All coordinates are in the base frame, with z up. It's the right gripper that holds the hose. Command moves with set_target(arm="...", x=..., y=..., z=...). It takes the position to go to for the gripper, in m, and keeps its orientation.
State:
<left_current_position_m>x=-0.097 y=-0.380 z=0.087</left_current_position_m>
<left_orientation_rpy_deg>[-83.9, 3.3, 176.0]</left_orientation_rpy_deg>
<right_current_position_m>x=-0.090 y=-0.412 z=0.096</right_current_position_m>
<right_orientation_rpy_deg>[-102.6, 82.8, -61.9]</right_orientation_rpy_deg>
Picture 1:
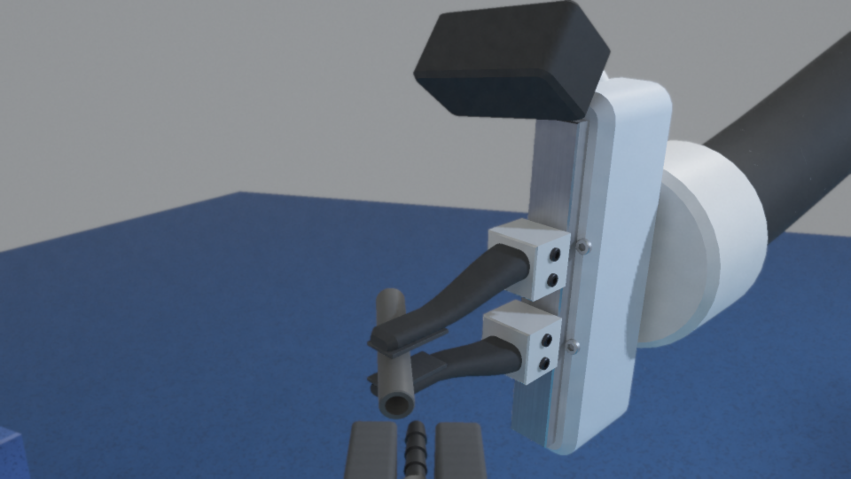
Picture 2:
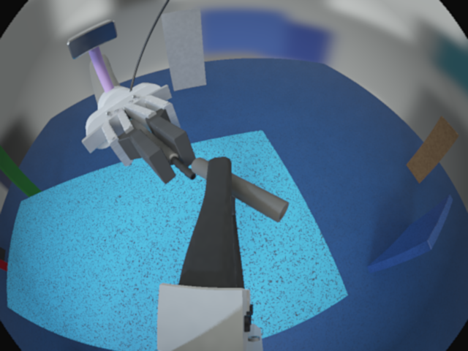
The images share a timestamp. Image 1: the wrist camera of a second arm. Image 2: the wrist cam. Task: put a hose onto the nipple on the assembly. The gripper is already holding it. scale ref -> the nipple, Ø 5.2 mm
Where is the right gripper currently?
x=-0.090 y=-0.412 z=0.096
